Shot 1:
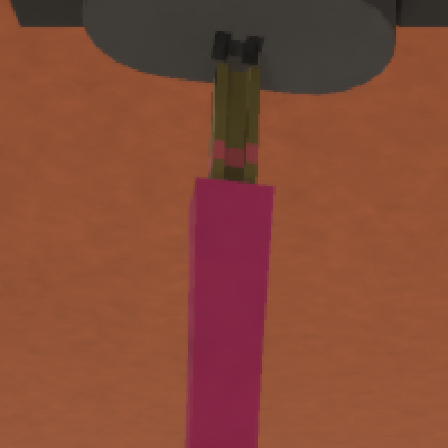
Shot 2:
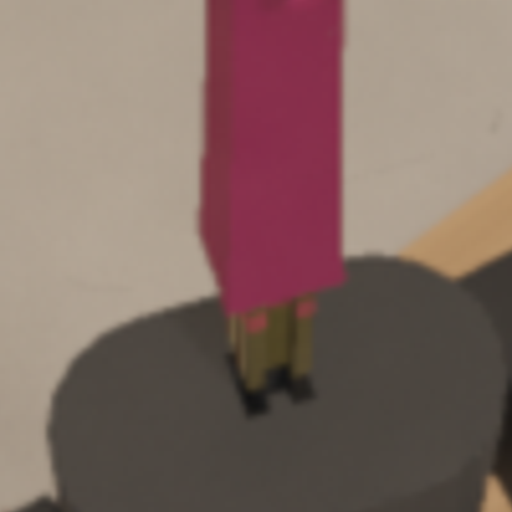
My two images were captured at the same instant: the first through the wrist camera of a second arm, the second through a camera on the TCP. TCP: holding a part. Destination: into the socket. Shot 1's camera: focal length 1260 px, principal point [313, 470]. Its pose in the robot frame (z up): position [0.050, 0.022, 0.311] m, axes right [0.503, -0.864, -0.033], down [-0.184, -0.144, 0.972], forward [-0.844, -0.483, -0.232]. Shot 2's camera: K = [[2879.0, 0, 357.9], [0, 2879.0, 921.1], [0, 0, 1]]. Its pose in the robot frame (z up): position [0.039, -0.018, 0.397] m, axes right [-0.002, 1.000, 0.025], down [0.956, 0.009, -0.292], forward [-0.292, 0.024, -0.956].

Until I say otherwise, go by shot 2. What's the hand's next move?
It's lined up and straight, so push it straight in.
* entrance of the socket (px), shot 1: [237, 48]
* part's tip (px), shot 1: [236, 76]
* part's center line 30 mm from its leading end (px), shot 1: [222, 415]
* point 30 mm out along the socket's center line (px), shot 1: [223, 382]
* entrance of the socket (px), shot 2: [270, 376]
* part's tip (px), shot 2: [269, 353]
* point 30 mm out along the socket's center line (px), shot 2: [274, 92]
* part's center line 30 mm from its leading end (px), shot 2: [273, 58]
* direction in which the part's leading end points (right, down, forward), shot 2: [-0.04, 0.25, 0.97]
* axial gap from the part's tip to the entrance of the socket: 2.6 mm
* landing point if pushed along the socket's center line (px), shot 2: [268, 374]
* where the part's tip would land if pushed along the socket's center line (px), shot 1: [237, 49]
